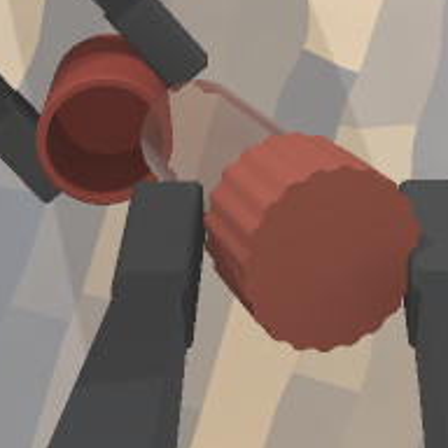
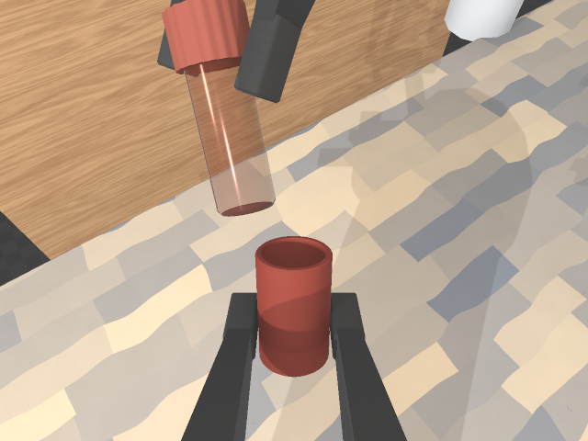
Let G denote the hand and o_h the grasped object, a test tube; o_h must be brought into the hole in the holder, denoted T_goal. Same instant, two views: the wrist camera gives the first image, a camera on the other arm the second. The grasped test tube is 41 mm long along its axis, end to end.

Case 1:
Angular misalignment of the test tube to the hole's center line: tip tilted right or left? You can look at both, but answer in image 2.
Right
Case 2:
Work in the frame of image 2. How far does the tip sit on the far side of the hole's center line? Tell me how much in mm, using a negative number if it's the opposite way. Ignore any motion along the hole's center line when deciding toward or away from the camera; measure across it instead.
5
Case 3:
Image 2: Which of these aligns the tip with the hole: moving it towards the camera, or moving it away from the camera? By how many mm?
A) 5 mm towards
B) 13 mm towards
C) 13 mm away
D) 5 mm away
A
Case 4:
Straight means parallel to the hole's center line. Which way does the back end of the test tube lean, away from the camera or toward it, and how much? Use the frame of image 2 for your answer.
Away from the camera, 10 degrees.
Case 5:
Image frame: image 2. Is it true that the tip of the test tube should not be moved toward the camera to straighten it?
Yes
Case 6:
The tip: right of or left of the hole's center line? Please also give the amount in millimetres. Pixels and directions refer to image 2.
10 mm left
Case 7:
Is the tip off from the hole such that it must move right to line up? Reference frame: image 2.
Yes
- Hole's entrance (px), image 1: (104, 141)
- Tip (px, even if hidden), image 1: (193, 132)
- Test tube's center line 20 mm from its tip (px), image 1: (251, 184)
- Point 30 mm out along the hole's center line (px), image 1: (95, 230)
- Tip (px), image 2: (247, 208)
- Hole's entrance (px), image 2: (293, 251)
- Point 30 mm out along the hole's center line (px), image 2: (293, 110)
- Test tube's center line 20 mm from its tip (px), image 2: (227, 116)
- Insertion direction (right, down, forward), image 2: [0.00, 0.92, 0.39]
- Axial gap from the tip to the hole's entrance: 8 mm
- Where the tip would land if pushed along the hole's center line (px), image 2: (249, 242)
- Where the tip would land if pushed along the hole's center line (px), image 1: (190, 113)
